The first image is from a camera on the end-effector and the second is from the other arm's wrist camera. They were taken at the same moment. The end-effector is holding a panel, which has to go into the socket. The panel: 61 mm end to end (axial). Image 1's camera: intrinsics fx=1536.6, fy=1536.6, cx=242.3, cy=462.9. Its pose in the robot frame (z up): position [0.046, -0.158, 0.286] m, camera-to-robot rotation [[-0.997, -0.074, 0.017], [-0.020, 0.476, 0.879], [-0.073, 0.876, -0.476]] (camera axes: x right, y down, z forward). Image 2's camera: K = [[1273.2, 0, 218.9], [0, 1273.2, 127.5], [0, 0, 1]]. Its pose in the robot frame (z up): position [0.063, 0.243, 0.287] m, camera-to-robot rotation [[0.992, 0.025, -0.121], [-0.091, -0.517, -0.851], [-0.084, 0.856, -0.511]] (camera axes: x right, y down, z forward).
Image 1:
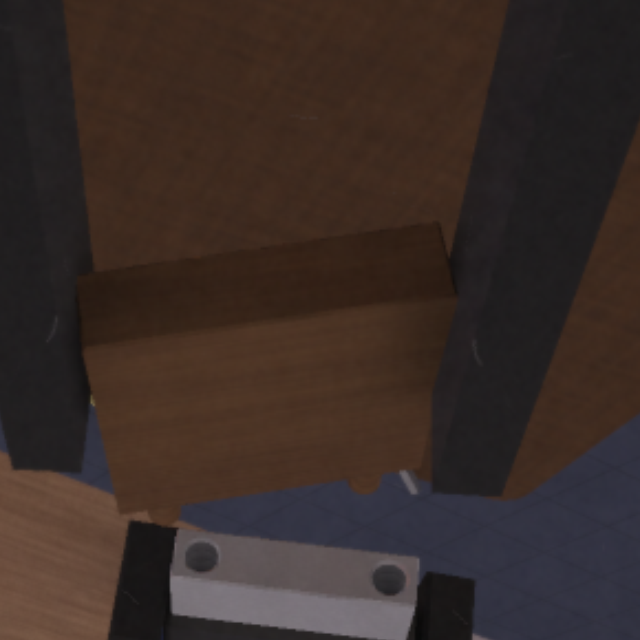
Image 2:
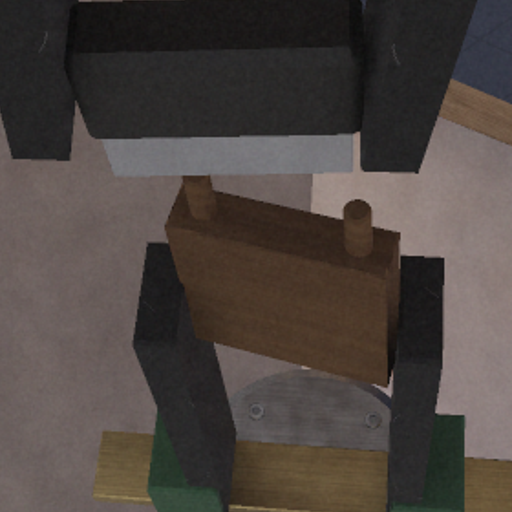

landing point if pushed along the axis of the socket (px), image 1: x=260, y=552
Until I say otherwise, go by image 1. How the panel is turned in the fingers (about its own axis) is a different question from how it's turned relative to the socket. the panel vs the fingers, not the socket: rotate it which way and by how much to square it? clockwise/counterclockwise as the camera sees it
clockwise, 12°
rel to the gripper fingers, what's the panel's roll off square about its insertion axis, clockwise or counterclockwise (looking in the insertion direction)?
counterclockwise
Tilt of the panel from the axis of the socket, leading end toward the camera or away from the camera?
away
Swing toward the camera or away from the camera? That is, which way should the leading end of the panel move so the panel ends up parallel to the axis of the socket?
toward
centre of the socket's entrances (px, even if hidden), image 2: x=233, y=151
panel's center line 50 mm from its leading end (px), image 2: x=293, y=320
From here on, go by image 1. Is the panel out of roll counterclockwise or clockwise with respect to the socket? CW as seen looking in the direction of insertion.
counterclockwise
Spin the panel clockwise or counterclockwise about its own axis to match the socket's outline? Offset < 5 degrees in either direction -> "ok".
clockwise
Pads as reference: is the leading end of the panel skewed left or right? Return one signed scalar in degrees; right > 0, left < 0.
+2
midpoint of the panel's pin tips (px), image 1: x=264, y=496
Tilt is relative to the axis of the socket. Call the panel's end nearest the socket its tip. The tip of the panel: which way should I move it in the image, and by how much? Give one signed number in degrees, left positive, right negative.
2°
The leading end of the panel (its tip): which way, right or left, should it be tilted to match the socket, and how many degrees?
Left, 2°
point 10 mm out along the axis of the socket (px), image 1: x=298, y=537
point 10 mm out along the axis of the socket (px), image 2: x=238, y=178
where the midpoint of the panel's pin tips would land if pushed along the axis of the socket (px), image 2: x=268, y=141
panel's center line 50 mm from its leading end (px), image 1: x=264, y=330
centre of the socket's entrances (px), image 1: x=295, y=566
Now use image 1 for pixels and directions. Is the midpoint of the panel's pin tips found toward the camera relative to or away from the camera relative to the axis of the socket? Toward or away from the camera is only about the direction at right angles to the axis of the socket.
away
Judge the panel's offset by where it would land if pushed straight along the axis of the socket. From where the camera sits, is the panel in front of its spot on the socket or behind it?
behind
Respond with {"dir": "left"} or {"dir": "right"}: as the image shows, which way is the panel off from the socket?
{"dir": "left"}
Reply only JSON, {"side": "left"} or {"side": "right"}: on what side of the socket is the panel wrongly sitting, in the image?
{"side": "left"}
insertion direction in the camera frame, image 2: [-0.09, -0.49, -0.87]
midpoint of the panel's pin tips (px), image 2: x=274, y=191
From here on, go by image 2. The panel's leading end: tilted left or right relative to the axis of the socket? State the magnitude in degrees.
0 degrees
